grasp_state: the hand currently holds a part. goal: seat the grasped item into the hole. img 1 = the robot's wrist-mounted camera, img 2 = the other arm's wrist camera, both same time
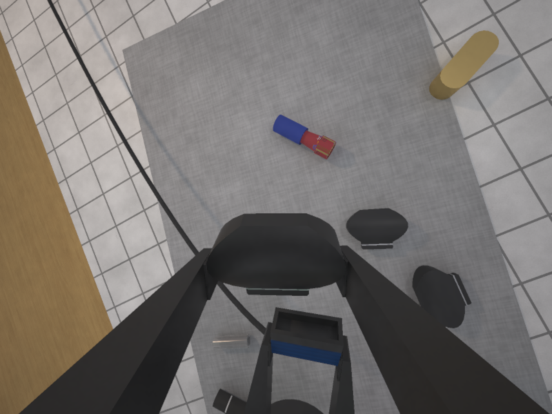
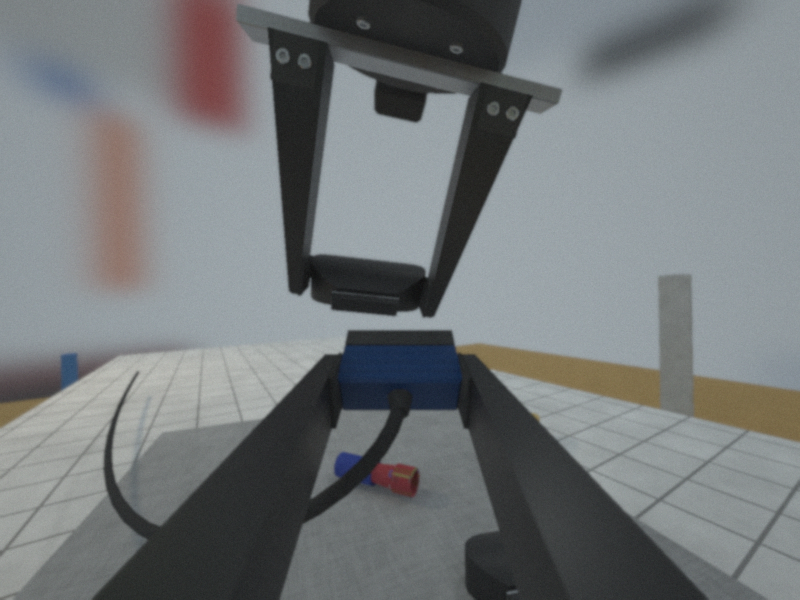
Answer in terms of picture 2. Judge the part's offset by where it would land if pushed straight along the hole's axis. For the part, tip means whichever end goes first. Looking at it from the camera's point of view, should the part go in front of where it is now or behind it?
front
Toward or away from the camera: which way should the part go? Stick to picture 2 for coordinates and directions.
Toward the camera
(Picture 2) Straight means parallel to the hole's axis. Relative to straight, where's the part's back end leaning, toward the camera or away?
It's leaning away from the camera.
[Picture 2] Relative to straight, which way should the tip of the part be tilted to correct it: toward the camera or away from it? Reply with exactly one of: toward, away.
away
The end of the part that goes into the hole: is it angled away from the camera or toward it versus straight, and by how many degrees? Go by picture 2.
Toward the camera, 4°
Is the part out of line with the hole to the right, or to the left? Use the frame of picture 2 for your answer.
left
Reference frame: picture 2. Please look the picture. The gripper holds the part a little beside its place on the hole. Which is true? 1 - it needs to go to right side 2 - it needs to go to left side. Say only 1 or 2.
1
